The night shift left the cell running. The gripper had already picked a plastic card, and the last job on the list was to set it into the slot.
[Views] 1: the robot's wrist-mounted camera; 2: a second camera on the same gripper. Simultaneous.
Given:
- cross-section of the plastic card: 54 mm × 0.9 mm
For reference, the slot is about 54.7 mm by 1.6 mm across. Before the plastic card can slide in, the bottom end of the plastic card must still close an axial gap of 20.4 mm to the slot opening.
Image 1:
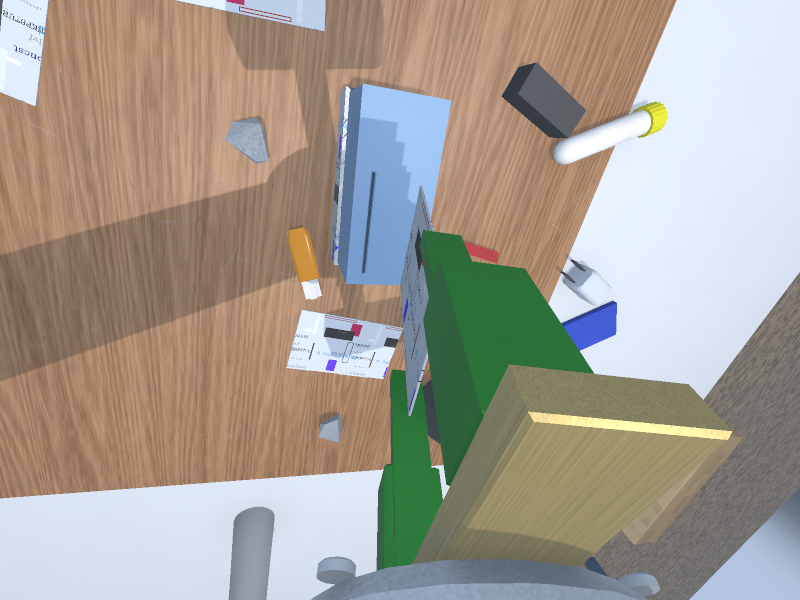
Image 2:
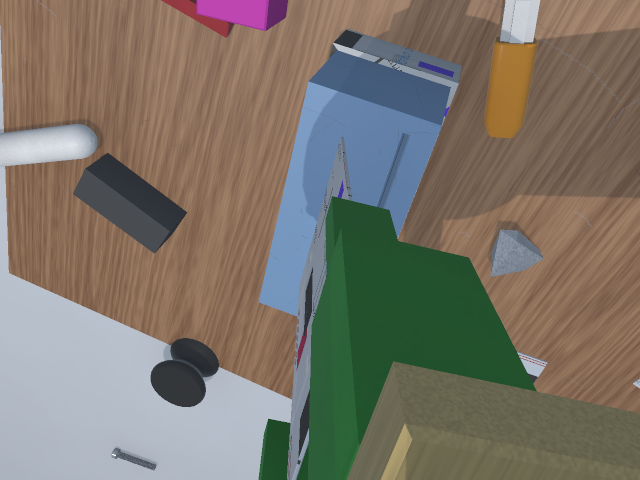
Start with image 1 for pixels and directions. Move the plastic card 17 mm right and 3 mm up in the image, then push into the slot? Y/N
No. That move goes the wrong way. Tilt the plastic card's tail end 14 degrees right and 9 degrees up in the image, pivoting on its tip. Move the plastic card 17 mm left and 3 mm up in the image. Then slide it straight in.
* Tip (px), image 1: (410, 238)
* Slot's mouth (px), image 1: (368, 225)
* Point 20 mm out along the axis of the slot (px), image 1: (376, 235)
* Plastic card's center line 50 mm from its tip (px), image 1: (417, 293)
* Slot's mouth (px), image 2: (381, 204)
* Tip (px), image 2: (320, 215)
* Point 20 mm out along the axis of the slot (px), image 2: (370, 234)
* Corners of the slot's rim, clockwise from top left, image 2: (403, 136), (407, 138), (363, 262), (359, 261)
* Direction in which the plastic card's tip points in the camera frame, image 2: [0.00, -0.44, 0.90]
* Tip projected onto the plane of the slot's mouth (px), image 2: (335, 187)
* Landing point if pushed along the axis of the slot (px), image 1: (398, 228)
